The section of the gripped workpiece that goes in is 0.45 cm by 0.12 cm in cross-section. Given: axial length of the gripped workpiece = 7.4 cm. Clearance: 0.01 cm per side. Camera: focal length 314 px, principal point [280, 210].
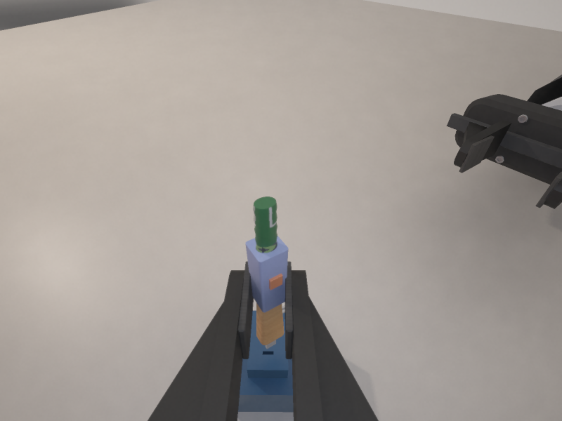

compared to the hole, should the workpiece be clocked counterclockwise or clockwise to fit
clockwise
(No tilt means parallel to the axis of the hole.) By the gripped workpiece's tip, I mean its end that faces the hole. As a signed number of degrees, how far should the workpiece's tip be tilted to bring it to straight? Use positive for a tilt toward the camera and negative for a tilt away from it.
-5°
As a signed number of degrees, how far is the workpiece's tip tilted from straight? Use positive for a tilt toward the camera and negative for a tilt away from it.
+5°
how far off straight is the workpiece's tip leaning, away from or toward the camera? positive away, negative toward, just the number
-5°
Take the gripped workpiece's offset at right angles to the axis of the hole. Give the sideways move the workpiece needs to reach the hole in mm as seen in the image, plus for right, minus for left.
-1.2 mm
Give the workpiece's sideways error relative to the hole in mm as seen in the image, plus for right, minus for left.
+1.2 mm
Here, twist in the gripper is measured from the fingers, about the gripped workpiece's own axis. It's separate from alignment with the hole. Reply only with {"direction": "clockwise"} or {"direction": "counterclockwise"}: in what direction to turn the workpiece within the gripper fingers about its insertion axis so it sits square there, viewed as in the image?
{"direction": "clockwise"}
